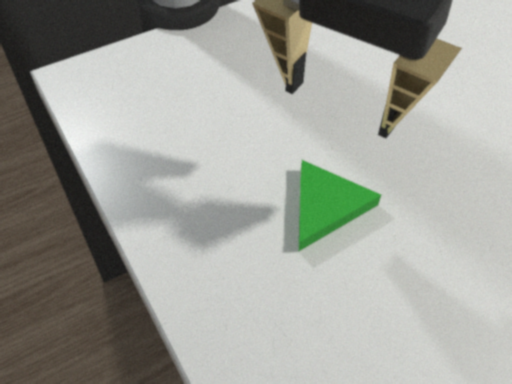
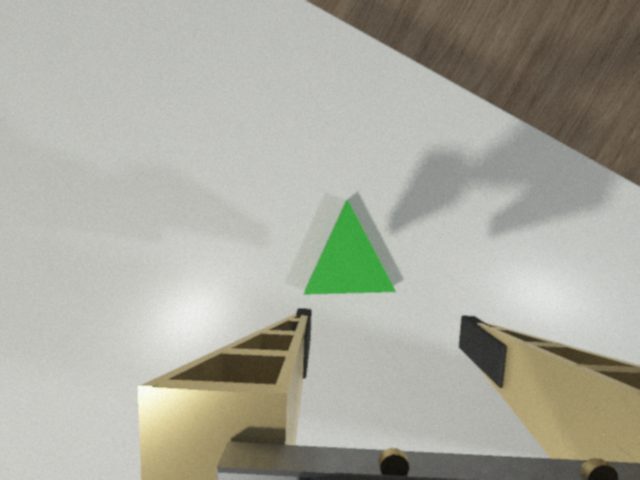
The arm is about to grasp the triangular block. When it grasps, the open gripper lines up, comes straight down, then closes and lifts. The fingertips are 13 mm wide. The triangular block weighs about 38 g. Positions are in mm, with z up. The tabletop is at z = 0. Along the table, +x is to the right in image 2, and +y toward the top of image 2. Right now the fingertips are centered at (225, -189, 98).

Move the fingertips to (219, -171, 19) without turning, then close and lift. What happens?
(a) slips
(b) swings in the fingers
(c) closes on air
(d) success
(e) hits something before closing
c
